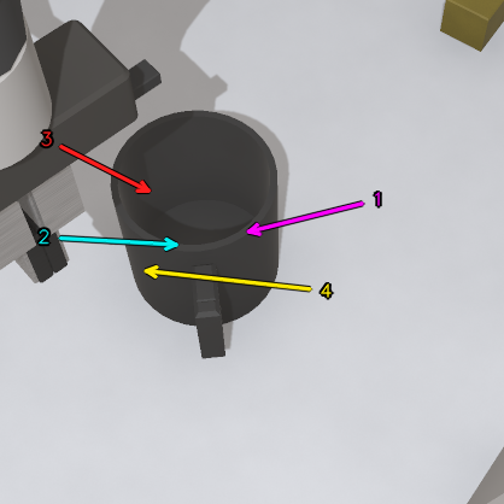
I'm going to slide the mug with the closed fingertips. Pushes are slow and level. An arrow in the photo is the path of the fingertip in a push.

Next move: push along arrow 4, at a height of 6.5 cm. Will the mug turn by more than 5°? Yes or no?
Yes
